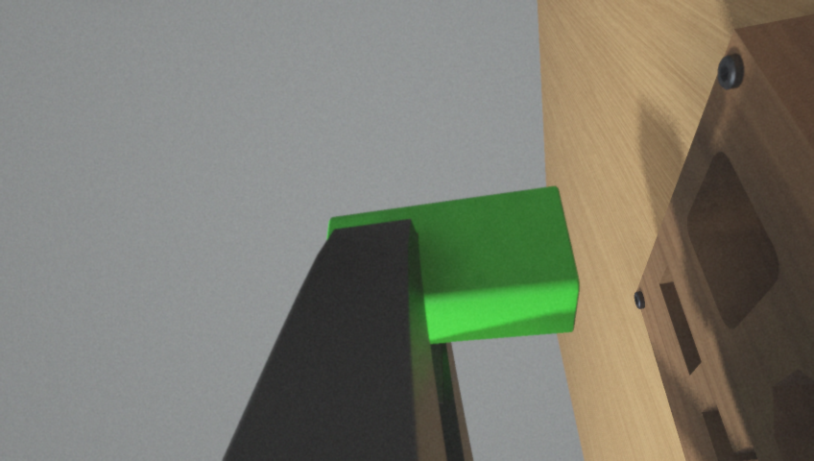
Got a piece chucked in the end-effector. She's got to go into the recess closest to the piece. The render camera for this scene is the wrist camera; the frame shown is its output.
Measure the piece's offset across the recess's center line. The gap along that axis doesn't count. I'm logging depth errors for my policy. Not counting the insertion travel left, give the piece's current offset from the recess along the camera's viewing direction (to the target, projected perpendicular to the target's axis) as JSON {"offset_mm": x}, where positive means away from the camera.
{"offset_mm": -1.1}
